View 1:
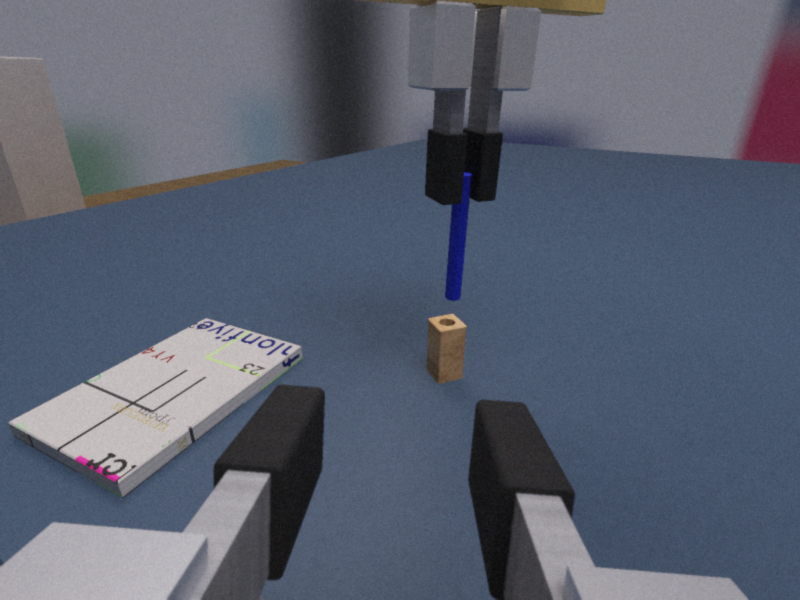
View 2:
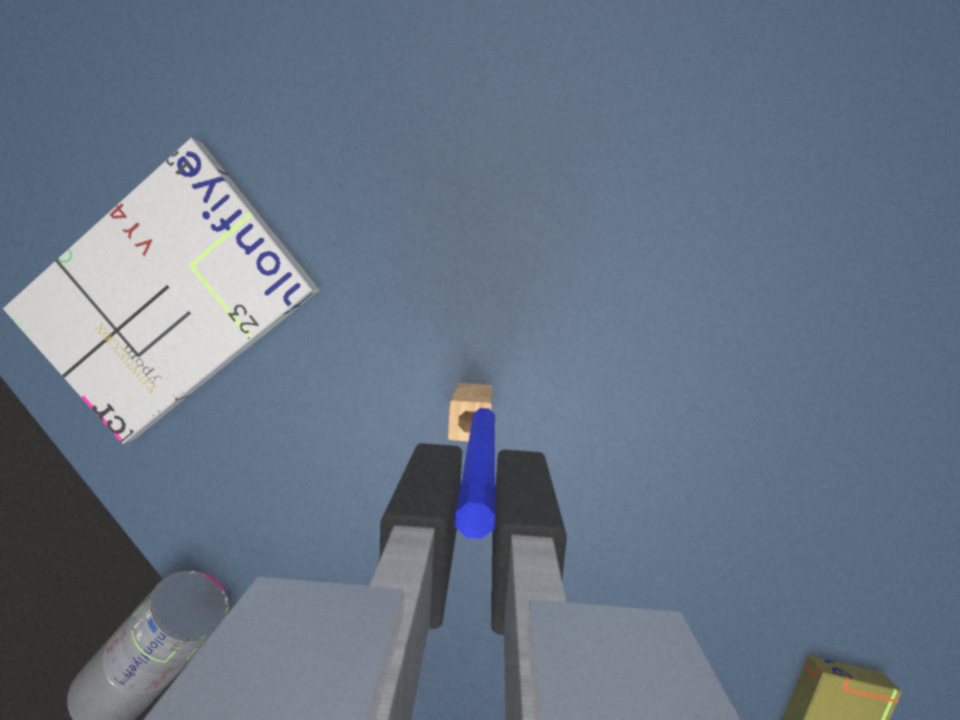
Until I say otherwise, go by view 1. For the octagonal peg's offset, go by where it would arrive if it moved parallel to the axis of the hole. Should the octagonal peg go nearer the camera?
Yes

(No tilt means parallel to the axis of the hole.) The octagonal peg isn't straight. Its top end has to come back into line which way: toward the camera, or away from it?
away

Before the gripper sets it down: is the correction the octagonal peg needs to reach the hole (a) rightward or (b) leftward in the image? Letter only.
b

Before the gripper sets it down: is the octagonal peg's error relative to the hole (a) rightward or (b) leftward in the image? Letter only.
a
